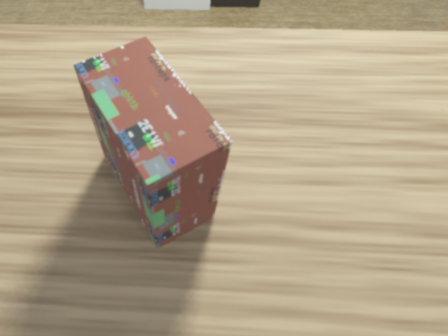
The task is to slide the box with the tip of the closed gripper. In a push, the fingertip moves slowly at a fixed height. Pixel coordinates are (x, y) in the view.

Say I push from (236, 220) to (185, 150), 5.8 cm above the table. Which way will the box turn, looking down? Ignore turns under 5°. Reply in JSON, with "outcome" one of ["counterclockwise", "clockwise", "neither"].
{"outcome": "counterclockwise"}
